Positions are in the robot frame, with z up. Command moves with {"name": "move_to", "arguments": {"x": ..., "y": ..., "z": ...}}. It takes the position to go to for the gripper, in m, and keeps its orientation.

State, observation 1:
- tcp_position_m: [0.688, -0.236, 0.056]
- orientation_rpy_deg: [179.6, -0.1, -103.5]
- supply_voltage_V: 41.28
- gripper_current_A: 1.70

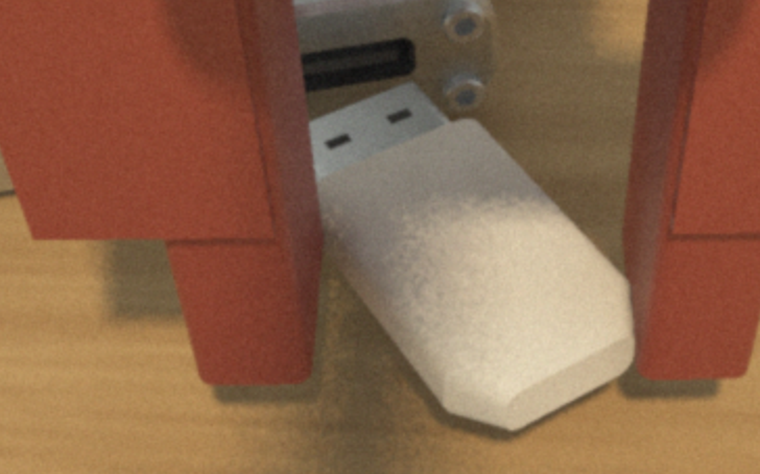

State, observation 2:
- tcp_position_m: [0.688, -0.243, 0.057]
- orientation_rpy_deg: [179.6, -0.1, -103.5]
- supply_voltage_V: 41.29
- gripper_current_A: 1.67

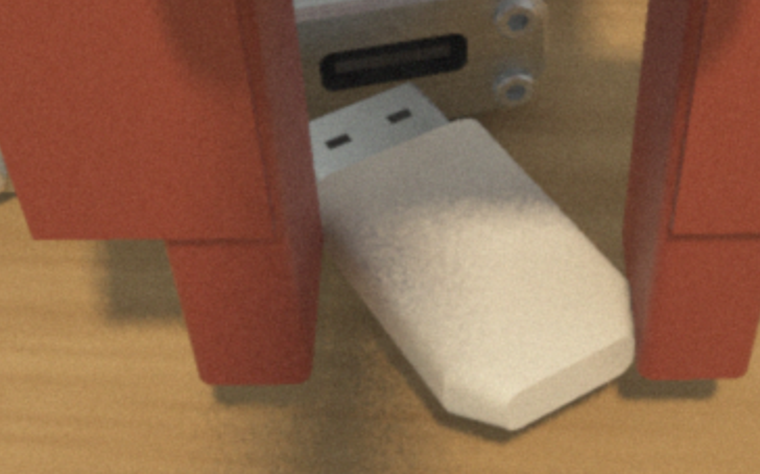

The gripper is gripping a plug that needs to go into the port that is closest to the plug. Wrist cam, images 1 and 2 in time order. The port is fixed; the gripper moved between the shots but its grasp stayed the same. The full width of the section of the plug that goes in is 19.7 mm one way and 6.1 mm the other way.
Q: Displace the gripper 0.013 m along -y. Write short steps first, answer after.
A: Now at [0.688, -0.243, 0.057]
Move by [0.000, -0.013, 0.000]
x: 0.688 + 0.000 = 0.688
y: -0.243 - 0.013 = -0.256
z: 0.057 + 0.000 = 0.057
Final answer: {"name": "move_to", "arguments": {"x": 0.688, "y": -0.256, "z": 0.057}}
